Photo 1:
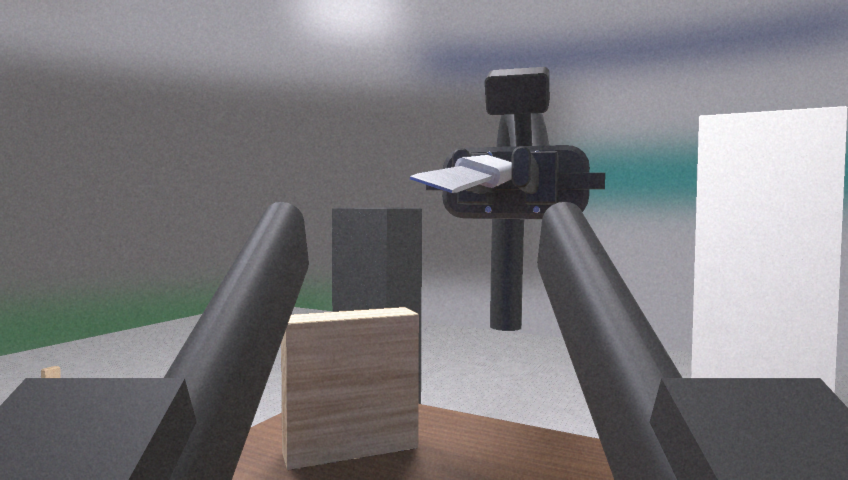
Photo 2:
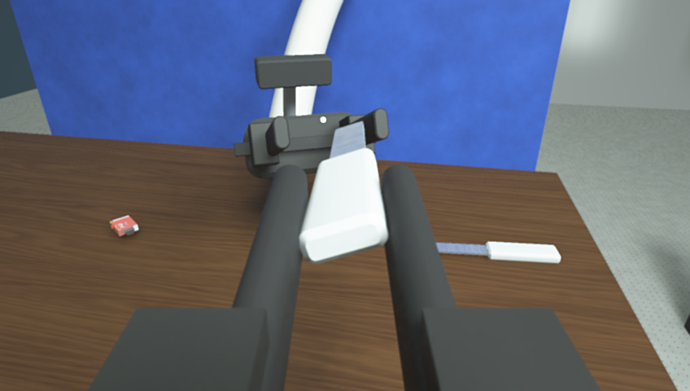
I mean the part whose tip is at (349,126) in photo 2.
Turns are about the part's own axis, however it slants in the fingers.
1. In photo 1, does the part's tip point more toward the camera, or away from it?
toward
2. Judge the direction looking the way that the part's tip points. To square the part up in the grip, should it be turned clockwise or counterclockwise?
clockwise
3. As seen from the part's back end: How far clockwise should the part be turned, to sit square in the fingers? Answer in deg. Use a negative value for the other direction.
18
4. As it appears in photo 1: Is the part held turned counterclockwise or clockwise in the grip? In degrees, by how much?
clockwise, 18°
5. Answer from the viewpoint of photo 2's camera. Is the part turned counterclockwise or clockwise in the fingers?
counterclockwise
